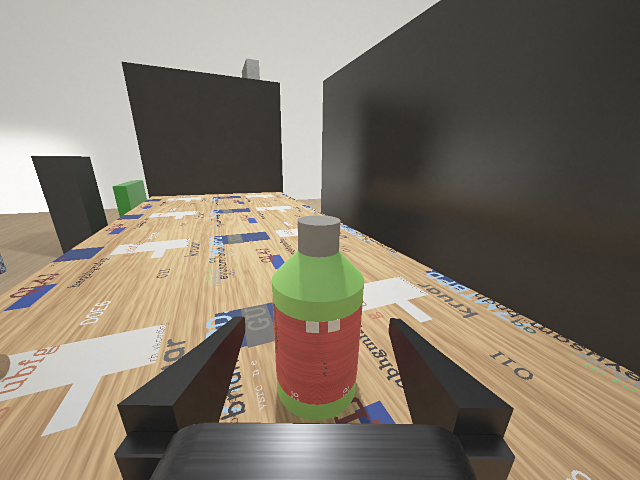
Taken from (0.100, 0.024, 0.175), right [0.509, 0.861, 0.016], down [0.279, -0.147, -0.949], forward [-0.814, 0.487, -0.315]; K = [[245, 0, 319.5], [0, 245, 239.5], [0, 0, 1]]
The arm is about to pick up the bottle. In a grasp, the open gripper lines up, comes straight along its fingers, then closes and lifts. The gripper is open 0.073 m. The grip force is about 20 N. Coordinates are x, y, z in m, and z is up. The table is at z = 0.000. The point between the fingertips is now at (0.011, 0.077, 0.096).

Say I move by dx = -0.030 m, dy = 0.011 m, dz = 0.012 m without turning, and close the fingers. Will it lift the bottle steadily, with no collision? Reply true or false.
false

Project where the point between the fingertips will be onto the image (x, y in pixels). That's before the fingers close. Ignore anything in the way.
(308, 274)
